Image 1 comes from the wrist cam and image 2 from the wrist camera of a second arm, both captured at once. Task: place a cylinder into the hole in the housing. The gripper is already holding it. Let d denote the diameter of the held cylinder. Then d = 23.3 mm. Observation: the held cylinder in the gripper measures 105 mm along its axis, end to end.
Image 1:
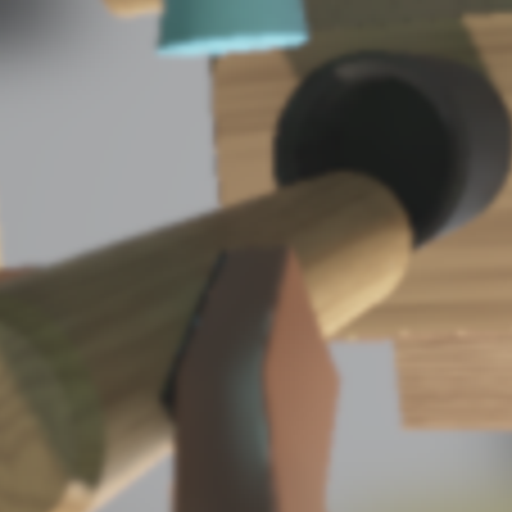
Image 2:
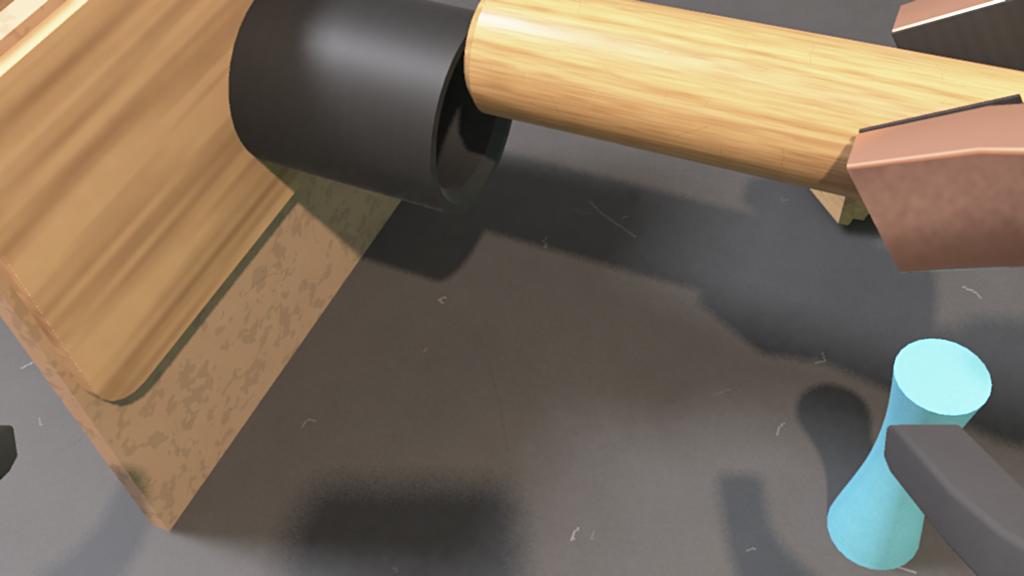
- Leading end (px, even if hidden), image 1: x=349, y=238
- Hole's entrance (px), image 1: x=367, y=156
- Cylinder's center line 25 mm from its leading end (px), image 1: x=297, y=263
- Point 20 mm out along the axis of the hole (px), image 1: x=328, y=164
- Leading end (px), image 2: x=489, y=44
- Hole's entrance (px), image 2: x=477, y=116
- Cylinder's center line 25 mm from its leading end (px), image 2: x=624, y=72
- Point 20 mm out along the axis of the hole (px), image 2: x=579, y=142
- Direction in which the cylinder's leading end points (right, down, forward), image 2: [-0.91, -0.26, 0.32]
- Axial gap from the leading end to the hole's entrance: 1.8 mm
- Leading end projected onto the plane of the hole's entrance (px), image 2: x=479, y=42
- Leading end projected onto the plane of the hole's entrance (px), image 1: x=352, y=237
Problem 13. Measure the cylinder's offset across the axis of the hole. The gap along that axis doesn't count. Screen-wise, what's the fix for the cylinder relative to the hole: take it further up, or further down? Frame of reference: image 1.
Take it further up on the screen.
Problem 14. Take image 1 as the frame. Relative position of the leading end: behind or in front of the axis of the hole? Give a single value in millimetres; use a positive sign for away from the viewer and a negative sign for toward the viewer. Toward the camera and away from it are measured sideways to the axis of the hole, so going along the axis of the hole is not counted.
+6.7
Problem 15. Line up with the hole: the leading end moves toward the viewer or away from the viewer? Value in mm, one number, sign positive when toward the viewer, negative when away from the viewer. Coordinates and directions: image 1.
+6.7
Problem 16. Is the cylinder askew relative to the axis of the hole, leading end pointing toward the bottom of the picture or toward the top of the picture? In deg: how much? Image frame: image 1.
1° up
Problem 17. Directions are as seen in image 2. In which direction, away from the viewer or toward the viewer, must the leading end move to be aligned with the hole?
Away
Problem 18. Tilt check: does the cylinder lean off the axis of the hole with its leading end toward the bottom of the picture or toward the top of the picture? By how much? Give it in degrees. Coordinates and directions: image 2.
1° down
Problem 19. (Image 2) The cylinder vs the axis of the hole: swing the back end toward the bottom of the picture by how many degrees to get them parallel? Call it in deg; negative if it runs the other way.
+1
